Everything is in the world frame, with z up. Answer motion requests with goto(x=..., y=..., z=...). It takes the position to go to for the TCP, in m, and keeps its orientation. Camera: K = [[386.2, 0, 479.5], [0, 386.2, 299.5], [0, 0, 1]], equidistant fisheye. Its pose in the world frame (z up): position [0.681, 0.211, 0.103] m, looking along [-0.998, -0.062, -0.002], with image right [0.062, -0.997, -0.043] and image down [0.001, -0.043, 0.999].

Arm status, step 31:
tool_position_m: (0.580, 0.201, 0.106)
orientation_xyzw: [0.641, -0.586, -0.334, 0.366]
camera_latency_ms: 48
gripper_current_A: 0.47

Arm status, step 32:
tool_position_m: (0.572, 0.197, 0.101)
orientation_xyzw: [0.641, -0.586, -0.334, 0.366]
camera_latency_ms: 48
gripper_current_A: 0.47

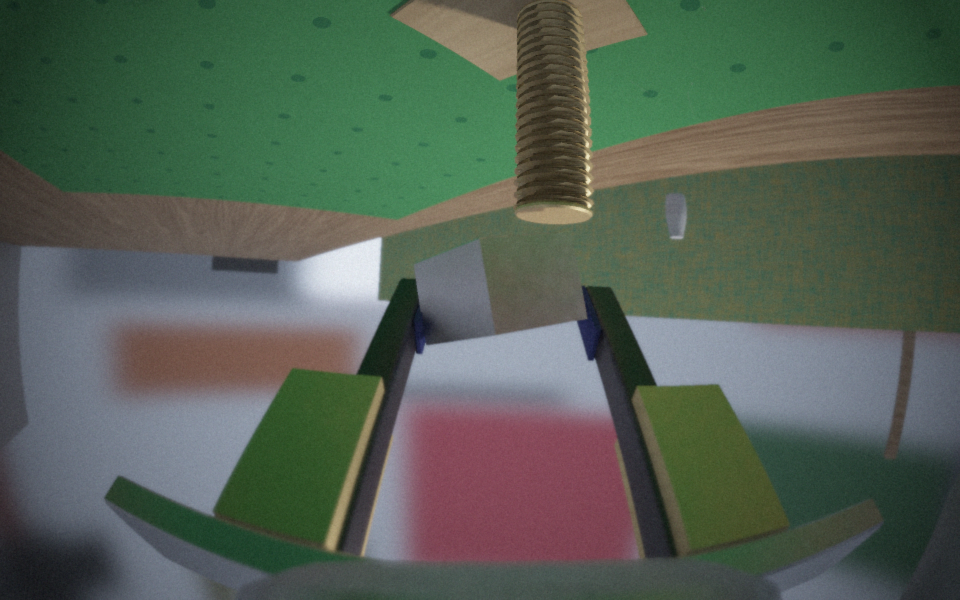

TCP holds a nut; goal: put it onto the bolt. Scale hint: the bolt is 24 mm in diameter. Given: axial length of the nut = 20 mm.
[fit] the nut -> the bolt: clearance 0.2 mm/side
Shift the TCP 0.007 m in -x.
goto(x=0.565, y=0.197, z=0.101)
